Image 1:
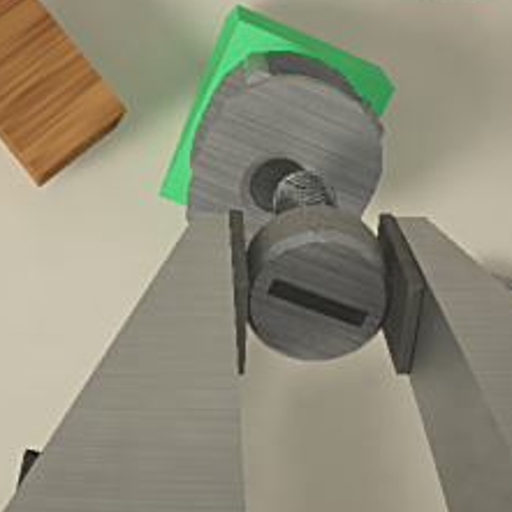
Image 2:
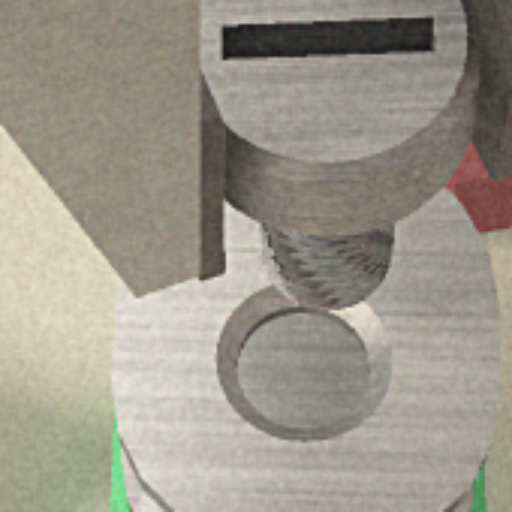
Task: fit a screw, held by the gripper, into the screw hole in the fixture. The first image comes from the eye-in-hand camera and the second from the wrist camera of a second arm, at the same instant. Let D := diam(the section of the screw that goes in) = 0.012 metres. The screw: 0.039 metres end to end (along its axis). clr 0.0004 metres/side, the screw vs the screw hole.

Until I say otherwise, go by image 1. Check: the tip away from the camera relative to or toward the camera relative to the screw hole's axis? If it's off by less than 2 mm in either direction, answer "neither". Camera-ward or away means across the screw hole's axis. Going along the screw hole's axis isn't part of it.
Toward
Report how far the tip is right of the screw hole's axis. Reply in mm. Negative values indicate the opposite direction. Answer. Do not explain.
4.3
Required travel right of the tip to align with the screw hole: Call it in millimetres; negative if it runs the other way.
-4.3
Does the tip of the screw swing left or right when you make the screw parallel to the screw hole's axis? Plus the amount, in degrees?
Left, 3°
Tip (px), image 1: (304, 198)
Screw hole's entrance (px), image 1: (280, 189)
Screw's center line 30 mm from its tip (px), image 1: (314, 273)
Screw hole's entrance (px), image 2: (303, 359)
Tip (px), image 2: (327, 253)
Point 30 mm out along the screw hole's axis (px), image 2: (315, 223)
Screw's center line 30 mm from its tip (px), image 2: (327, 97)
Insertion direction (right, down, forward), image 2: [0.10, 0.41, 0.91]
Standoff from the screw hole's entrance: 13.4 mm
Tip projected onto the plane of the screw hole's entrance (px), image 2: (321, 311)
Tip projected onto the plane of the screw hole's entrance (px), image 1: (298, 172)
